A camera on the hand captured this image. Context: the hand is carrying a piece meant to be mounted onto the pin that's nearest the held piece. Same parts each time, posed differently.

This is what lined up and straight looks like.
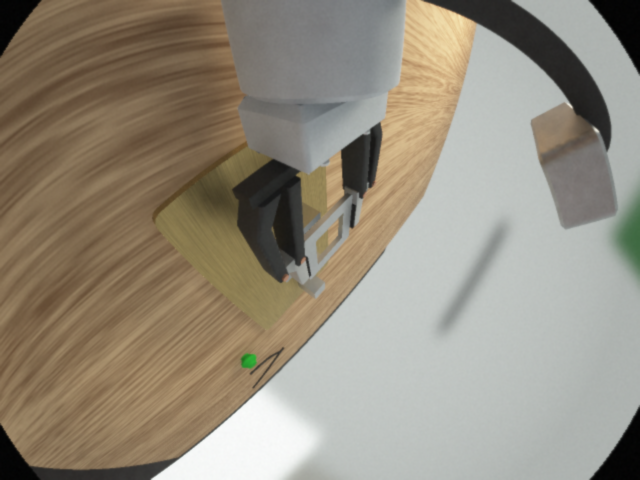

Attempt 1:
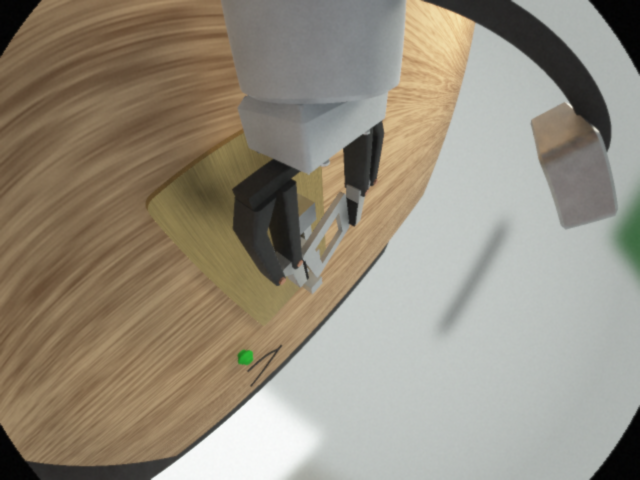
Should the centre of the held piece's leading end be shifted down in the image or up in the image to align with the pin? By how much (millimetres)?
4.3 mm up
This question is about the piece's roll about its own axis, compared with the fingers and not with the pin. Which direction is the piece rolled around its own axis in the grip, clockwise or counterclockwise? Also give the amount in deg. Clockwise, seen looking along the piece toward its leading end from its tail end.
13° counterclockwise
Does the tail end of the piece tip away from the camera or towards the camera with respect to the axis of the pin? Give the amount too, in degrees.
3° away

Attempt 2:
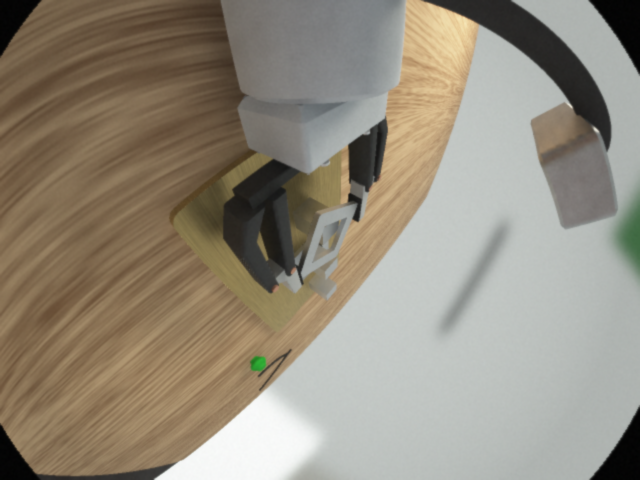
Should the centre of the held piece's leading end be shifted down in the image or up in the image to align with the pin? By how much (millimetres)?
6.8 mm up
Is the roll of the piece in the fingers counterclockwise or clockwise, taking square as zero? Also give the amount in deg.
31° clockwise
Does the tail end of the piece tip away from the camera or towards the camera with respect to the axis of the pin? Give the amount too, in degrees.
0°

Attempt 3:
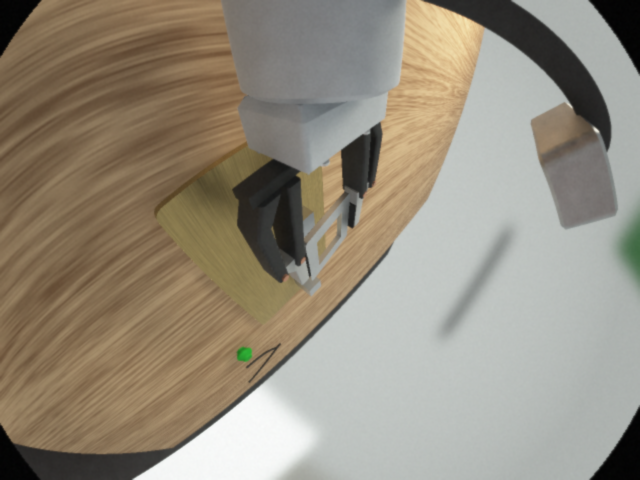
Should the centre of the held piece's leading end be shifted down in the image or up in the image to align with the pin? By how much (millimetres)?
2.5 mm down
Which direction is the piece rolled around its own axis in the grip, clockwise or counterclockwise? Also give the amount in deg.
0°
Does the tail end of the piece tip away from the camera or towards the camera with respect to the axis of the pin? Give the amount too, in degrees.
3° away

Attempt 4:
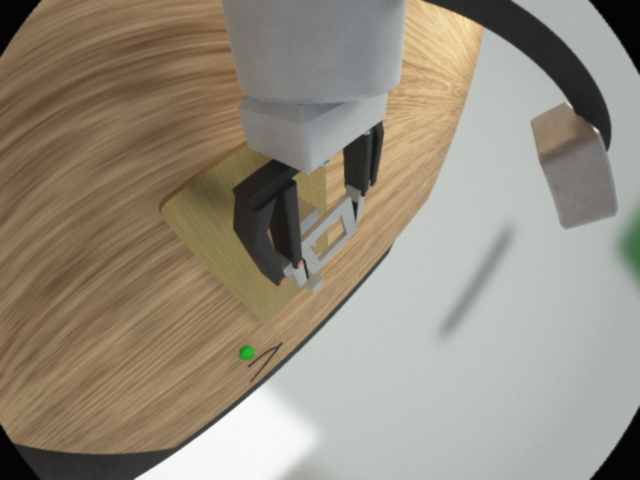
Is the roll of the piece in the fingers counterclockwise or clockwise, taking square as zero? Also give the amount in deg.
14° counterclockwise
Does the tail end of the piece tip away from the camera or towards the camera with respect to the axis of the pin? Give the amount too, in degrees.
3° towards
